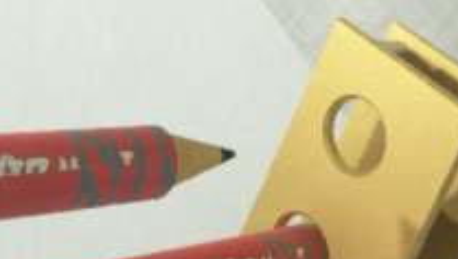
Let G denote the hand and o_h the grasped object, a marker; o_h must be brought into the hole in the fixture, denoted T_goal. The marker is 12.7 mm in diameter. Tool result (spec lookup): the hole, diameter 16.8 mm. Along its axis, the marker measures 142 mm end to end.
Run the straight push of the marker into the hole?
No. Shift the marker 2 mm toward the top of the picture. Then guide it straight in.
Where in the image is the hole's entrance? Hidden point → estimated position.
(353, 135)
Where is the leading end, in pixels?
(233, 154)
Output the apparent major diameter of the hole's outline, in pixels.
75
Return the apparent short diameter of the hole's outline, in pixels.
57
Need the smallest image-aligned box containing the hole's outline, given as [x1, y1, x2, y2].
[325, 98, 383, 173]
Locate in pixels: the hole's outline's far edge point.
(325, 137)
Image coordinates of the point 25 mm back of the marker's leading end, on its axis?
(139, 162)
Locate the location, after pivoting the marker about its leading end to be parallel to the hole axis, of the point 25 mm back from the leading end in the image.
(139, 162)
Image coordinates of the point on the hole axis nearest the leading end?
(229, 145)
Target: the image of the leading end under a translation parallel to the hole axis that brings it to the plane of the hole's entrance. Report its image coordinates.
(358, 142)
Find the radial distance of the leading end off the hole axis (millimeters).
2
